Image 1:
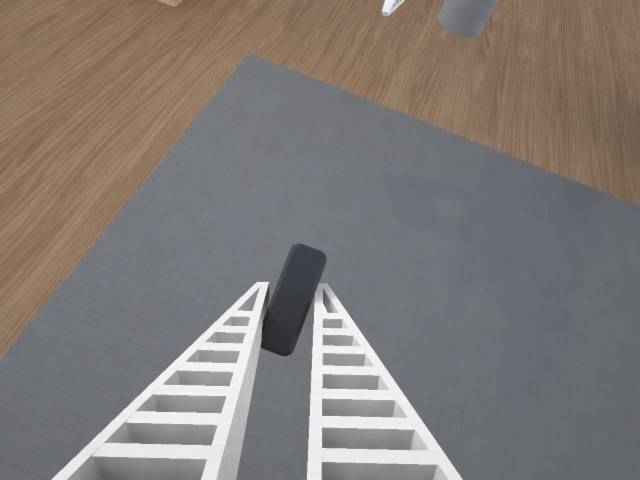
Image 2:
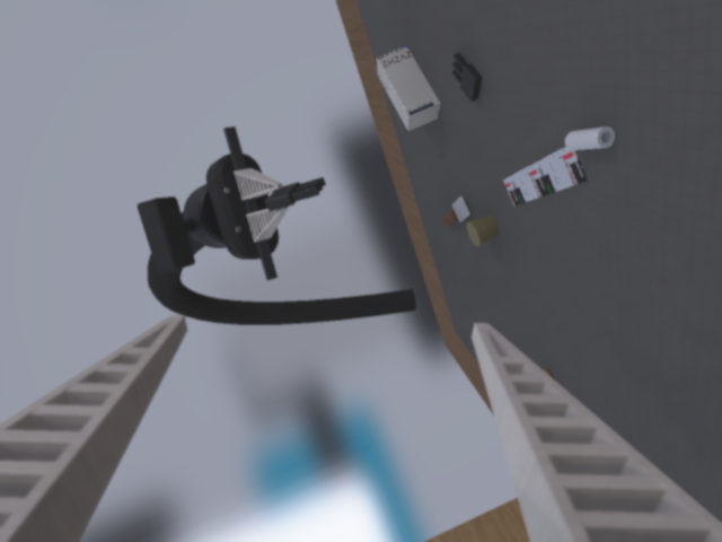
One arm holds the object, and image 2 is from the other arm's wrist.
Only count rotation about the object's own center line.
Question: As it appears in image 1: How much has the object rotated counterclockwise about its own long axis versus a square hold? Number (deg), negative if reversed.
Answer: -19
